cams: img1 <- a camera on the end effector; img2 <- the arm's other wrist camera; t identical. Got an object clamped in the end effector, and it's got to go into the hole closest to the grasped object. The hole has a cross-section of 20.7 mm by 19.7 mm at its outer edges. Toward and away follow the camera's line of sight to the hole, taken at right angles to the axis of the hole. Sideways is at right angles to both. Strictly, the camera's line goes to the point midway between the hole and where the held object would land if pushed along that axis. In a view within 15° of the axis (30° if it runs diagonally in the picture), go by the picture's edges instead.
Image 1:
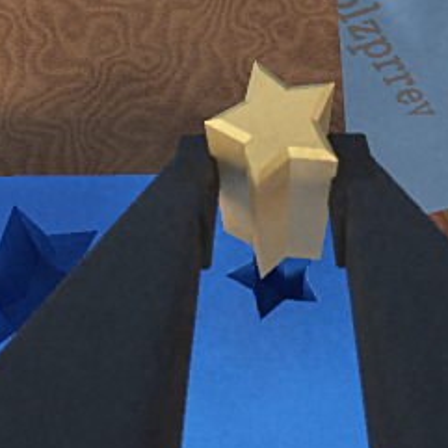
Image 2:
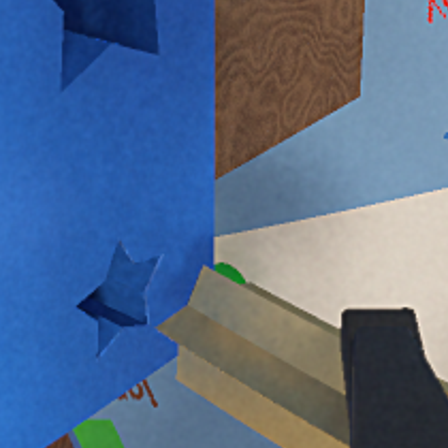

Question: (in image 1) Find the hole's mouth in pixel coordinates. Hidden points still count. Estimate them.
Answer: (276, 274)

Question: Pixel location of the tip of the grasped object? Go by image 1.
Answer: (276, 231)

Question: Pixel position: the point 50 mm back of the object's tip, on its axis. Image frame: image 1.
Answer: (277, 134)

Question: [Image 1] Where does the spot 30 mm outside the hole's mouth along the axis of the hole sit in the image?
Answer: (276, 207)

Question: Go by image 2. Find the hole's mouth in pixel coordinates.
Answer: (121, 298)

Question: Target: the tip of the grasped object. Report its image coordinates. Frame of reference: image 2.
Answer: (199, 318)

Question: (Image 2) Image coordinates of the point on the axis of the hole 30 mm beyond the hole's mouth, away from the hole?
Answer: (273, 363)

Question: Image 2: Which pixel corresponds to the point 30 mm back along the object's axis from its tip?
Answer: (342, 401)

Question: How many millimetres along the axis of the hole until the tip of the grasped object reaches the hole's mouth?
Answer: 13.6 mm

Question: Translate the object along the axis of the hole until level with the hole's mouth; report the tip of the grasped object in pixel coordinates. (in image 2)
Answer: (135, 290)

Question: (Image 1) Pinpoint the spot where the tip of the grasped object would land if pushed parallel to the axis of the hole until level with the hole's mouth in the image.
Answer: (276, 260)

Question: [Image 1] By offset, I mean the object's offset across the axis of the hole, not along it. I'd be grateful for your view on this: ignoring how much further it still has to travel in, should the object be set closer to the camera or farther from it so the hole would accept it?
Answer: closer

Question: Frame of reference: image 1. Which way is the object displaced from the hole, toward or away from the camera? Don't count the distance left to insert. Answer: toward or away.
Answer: away

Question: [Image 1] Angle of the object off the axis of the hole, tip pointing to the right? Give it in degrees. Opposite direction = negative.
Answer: 0

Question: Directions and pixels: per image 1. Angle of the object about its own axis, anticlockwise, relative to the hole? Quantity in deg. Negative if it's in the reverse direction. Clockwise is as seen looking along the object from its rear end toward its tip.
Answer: 0

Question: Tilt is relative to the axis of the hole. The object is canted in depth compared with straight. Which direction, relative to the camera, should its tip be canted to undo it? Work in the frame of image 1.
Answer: Toward the camera

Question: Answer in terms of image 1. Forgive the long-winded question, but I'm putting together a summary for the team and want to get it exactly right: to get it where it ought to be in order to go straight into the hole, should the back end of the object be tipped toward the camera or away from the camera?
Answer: Away

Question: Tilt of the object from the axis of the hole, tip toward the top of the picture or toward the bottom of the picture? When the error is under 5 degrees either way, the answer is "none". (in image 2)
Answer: Up
